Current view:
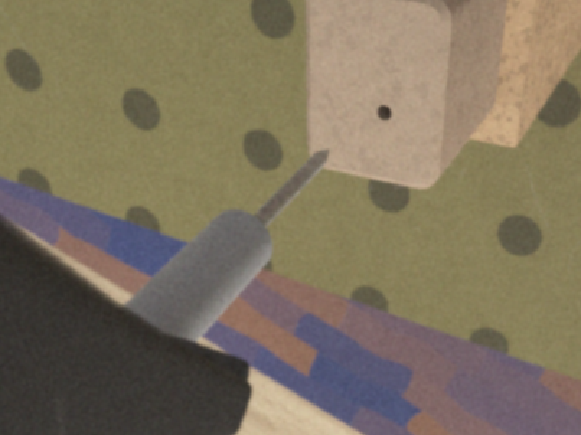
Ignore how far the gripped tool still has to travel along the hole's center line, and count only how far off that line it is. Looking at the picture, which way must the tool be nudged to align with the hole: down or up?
Down

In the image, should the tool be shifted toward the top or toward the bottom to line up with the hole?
Toward the bottom

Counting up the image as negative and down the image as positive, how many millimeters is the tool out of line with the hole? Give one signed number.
-2.2 mm
